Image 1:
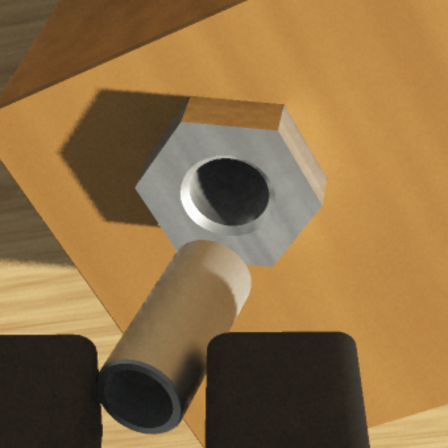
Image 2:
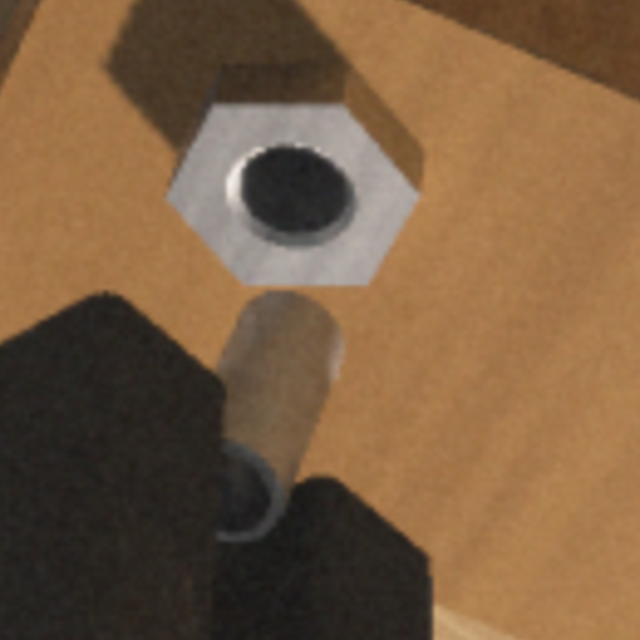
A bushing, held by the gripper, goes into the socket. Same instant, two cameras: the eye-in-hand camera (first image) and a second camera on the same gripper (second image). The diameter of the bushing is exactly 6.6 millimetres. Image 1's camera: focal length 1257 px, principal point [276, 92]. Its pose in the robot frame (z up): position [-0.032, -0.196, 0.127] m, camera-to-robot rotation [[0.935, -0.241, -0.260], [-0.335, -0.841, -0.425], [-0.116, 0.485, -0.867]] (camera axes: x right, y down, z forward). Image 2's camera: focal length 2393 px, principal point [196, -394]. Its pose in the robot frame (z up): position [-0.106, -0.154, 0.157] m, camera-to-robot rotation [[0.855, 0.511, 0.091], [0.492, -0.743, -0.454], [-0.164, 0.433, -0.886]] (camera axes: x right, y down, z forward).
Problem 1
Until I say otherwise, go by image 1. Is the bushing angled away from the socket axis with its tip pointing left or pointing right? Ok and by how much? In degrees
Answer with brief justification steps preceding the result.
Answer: Tip at [211, 275]
10 mm back along its center line: [163, 356]
If it were straight, that would be at [188, 360]
The difference has a component of 25.5 px left
At about 13.97 px/mm, that's 25.5 / 13.97 = 1.8 mm
Its rear end leans asin(1.8 / 10) = 10° that way, so its tip points right
Final answer: 10° right
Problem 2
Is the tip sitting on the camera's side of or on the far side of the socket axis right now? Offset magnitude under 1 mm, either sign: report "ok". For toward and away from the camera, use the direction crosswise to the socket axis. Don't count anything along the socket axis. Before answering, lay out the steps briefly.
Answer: Image 1: tip at [211, 275], socket at [228, 196]
Image 2: tip at [289, 339], socket at [291, 196]
Let g be the gap along the axis, d the offset away from image 1's camera, and s the offset to the right in image 1
s ≈ 0.3 mm
In image 1 it looks 6.3 mm out along the axis: 0.57 g + 0.82 d = 6.3
In image 2 it looks 1.6 mm across the axis (right is positive): -0.82 d + 0.57 s = 1.6
Solving: g = 13.6 mm, d = -1.7 mm
Final answer: camera's side
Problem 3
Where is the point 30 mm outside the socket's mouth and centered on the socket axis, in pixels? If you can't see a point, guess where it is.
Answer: [161, 444]
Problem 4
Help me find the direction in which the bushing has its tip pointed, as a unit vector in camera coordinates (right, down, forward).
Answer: [0.30, -0.46, 0.83]
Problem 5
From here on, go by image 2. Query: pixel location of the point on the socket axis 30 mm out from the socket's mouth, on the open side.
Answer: [218, 562]
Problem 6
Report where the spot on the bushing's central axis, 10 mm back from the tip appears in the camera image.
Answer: [246, 441]
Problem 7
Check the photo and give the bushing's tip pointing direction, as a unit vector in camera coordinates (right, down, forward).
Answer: [0.28, -0.29, 0.92]
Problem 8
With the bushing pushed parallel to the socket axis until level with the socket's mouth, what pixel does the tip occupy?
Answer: [316, 194]
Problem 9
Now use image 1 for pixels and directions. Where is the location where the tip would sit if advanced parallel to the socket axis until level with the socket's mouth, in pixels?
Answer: [235, 182]
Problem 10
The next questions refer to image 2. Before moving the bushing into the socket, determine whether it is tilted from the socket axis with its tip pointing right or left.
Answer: right
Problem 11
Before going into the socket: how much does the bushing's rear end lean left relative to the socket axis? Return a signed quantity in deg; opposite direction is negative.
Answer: 8
